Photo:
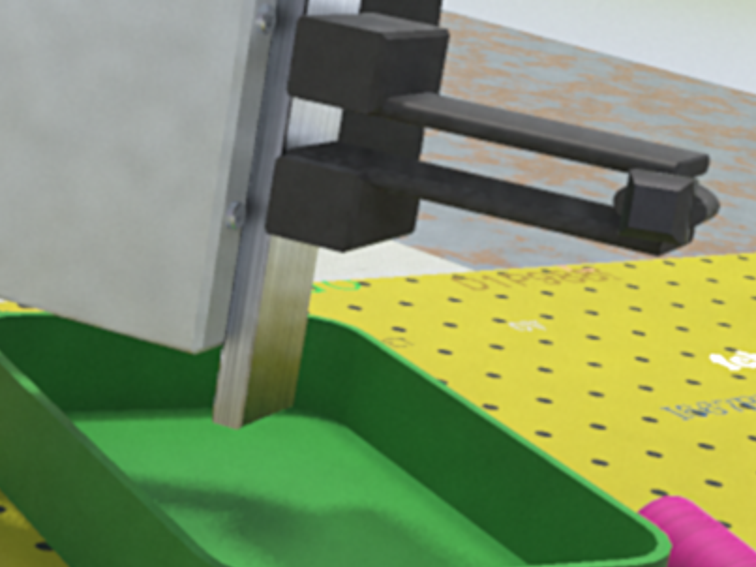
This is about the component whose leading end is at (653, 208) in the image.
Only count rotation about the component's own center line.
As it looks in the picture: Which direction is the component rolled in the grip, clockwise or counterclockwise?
counterclockwise
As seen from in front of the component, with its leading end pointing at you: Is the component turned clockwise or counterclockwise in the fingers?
counterclockwise
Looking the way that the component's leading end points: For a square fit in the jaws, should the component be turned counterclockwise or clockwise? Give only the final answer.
counterclockwise
